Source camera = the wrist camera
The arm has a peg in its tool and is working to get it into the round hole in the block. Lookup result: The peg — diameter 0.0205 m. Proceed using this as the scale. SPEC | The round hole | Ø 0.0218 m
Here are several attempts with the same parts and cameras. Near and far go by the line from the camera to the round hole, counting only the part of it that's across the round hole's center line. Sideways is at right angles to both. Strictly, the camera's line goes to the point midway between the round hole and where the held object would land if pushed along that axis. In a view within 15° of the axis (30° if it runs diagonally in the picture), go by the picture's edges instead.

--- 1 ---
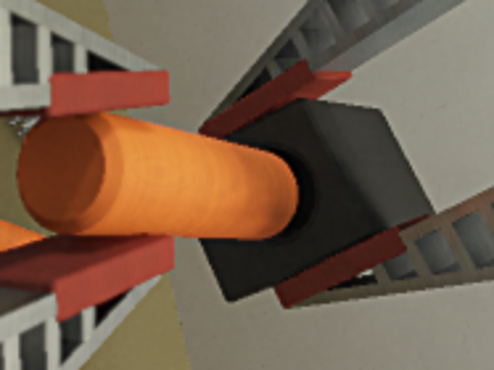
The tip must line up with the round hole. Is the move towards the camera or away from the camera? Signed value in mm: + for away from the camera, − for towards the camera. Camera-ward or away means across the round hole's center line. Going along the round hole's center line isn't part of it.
-0.3
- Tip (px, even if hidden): [258, 194]
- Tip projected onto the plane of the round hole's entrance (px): [268, 193]
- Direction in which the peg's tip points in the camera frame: [0.49, 0.18, 0.85]

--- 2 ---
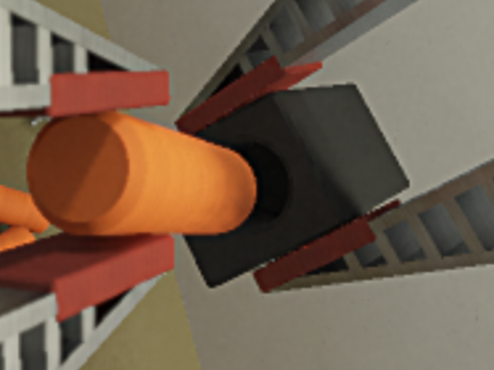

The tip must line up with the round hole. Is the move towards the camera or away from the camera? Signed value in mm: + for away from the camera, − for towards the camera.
-2.9
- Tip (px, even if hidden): [216, 190]
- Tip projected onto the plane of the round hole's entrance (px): [234, 184]
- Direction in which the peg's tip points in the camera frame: [0.34, 0.18, 0.92]

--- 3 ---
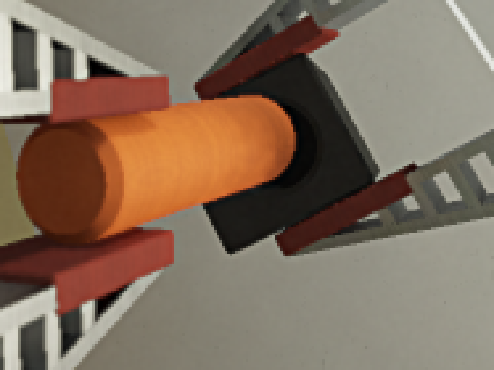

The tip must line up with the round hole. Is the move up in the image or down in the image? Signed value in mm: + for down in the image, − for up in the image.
1.8
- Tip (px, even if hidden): [256, 138]
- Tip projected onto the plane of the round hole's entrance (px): [263, 138]
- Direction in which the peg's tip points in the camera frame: [0.48, 0.00, 0.87]
